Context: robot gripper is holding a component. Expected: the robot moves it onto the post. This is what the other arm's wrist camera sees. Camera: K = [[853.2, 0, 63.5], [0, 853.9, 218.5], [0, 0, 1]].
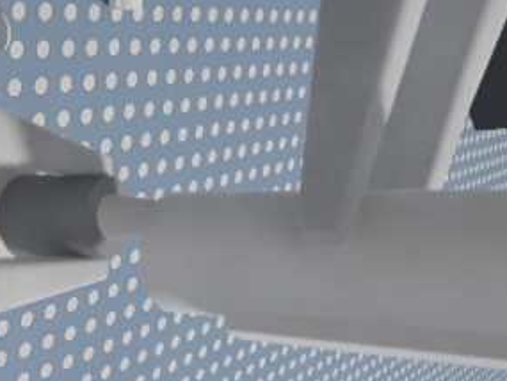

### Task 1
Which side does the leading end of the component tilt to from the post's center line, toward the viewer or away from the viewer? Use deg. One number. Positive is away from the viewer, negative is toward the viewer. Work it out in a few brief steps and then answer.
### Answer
If it were straight, the component would be seen about 59° from end-on
It's seen about 59° from end-on
Its back end leans 59 - 59 = 0°
Final answer: 0
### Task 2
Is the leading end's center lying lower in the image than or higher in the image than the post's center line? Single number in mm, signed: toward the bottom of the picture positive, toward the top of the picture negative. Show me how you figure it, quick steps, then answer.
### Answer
Leading end at [172, 251], post at [175, 216]
Gap along the axis ≈ 0.3 mm
Pushed straight on, it lands at [170, 251]
Its miss has a component of 35.0 px toward the bottom of the picture
Scale that way ≈ 7.5 px/mm
Offset = 35.0 / 7.5 = 4.7 mm
Final answer: 4.7
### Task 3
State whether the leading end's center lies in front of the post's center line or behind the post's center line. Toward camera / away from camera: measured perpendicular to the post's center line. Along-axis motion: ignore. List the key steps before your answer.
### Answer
Leading end at [172, 251], post at [175, 216]
Gap along the axis ≈ 0.3 mm
Pushed straight on, it lands at [170, 251]
Its miss has a component of 4.8 px toward the viewer
Scale that way ≈ 3.88 px/mm
Offset = 4.8 / 3.88 = 1.2 mm
Final answer: In front
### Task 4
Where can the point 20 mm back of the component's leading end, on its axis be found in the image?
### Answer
[317, 258]
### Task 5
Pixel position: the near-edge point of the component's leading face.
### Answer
[138, 251]
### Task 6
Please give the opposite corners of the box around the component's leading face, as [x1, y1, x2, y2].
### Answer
[138, 191, 202, 311]
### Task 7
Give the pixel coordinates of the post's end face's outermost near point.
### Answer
[168, 216]
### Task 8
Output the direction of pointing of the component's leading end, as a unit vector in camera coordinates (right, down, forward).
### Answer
[-0.78, -0.02, 0.63]
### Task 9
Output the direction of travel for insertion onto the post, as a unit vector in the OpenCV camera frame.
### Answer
[-0.79, 0.00, 0.62]
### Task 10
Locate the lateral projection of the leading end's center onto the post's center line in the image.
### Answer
[177, 216]
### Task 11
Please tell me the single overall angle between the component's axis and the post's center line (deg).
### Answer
1
